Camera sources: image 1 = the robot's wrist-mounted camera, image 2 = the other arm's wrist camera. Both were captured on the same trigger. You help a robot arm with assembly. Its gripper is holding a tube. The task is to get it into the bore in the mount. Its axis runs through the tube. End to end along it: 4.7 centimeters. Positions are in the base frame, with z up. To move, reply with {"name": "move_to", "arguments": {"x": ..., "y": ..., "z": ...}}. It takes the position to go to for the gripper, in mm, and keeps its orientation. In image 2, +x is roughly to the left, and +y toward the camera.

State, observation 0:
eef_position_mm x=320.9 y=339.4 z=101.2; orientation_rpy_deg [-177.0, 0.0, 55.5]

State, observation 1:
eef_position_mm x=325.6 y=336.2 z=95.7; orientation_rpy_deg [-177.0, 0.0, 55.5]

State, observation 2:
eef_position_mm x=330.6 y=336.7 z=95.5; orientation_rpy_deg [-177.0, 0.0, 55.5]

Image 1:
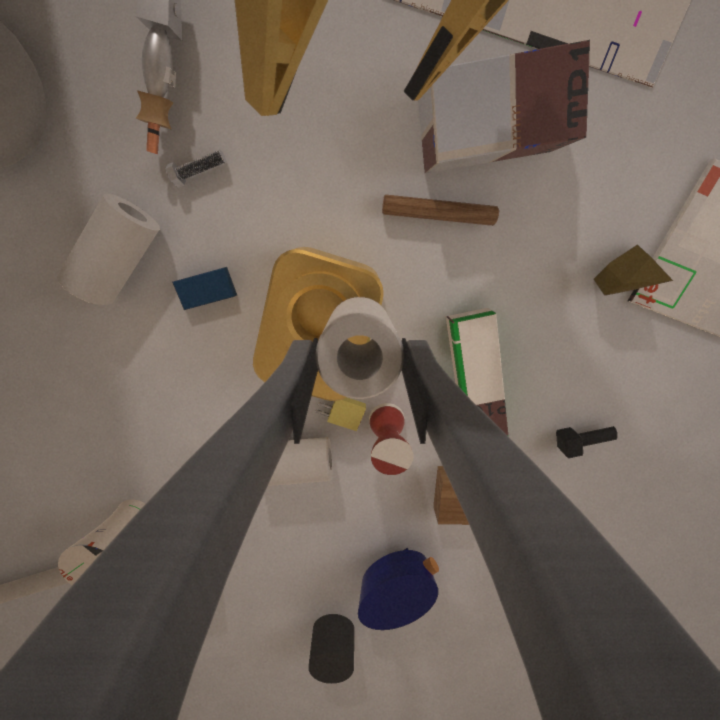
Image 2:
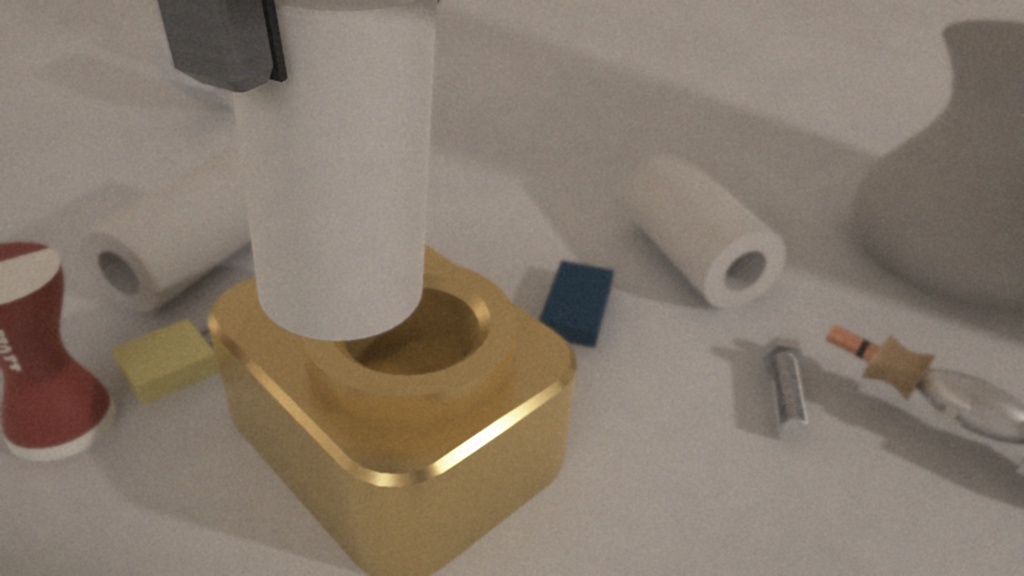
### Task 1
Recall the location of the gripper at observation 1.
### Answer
x=325.6 y=336.2 z=95.7
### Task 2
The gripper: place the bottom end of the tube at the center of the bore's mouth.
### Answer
{"name": "move_to", "arguments": {"x": 320.6, "y": 321.7, "z": 75.9}}
